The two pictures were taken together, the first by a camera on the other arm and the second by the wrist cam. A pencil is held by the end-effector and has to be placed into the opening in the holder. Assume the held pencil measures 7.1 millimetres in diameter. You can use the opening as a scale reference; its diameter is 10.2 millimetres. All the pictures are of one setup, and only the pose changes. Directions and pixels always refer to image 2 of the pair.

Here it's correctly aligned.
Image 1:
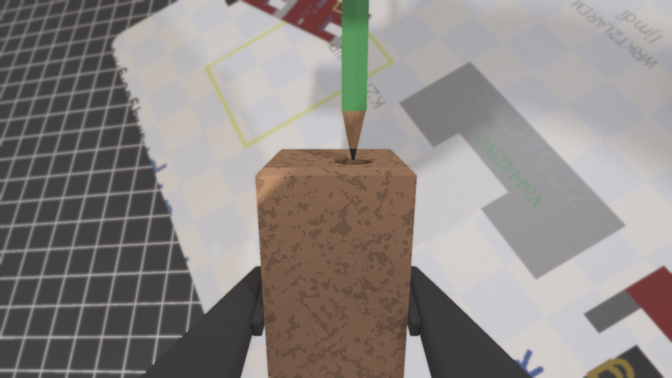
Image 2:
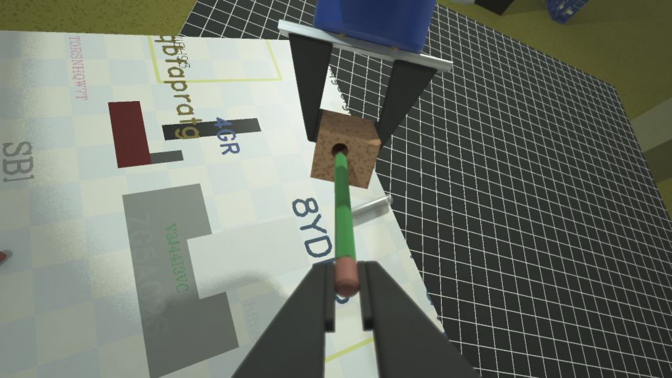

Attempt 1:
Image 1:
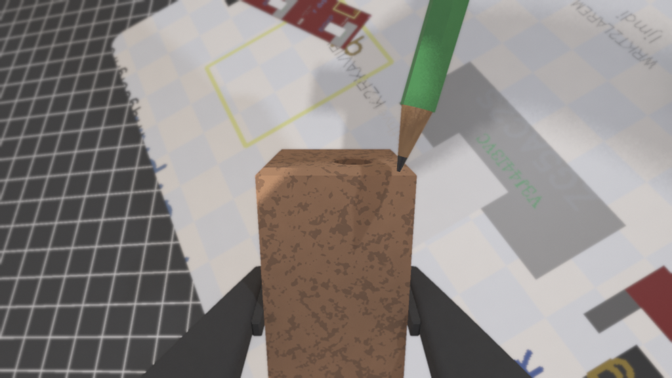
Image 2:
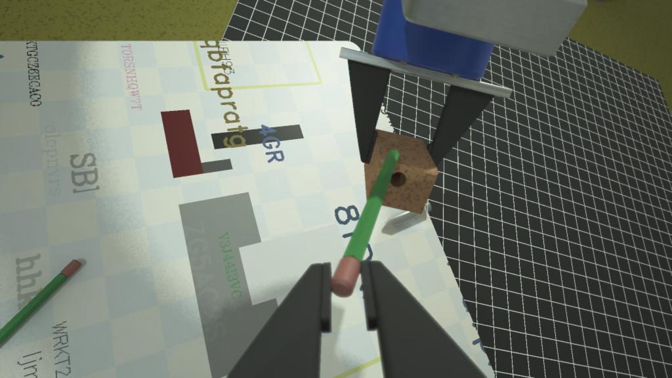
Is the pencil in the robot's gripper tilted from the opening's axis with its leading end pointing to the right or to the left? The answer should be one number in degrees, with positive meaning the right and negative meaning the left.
12.8
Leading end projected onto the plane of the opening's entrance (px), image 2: (396, 146)

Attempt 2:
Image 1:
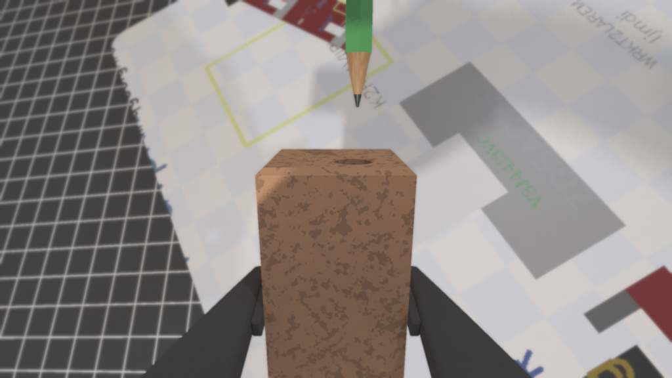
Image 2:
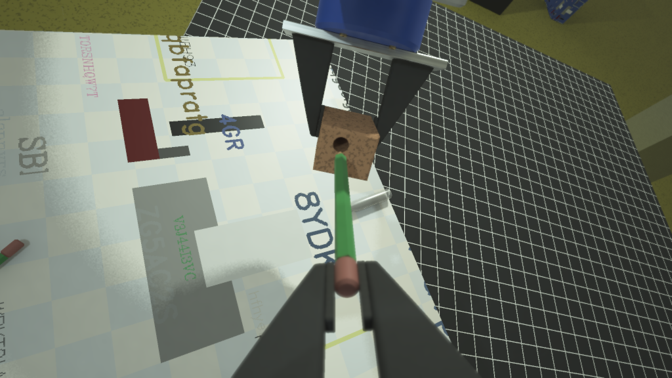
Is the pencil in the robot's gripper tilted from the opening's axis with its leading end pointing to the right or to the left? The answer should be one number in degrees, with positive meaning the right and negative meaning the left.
0.0
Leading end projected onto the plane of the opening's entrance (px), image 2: (339, 144)

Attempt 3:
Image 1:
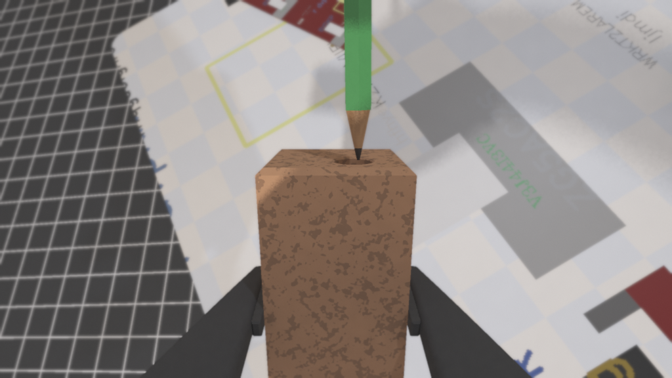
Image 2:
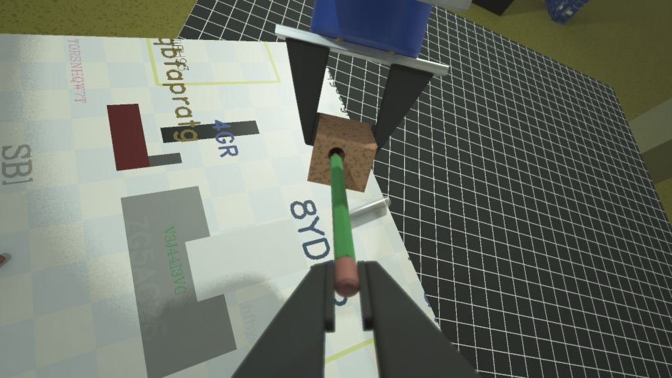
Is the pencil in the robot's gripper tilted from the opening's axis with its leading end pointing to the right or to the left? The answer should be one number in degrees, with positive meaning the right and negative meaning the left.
-1.5
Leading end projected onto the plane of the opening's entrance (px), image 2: (335, 153)
